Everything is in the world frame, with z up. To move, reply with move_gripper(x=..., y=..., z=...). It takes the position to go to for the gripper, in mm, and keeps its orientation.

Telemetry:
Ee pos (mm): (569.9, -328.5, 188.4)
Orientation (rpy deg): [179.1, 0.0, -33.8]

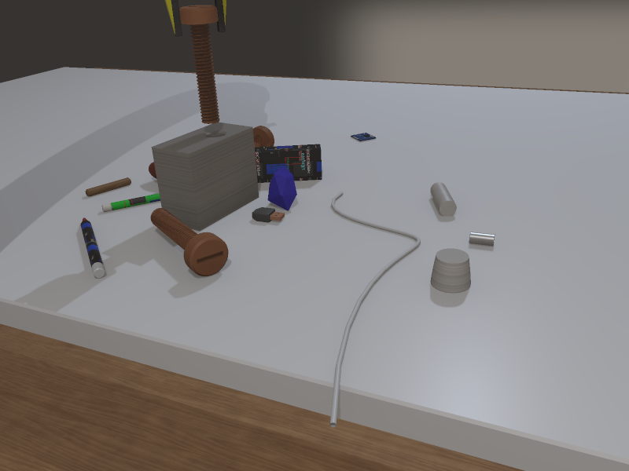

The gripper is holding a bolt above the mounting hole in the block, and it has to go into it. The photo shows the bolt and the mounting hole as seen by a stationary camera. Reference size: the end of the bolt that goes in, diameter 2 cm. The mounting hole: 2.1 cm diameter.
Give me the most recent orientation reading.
[179.1, 0.0, -33.8]
